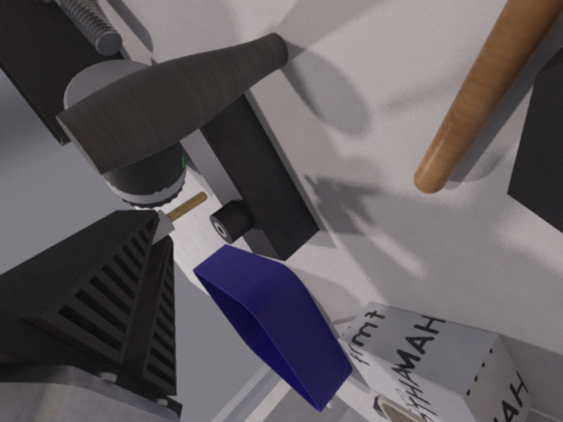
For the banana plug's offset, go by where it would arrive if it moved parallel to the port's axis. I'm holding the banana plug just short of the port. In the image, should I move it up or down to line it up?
down
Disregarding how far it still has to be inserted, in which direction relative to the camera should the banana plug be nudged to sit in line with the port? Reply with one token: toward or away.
away
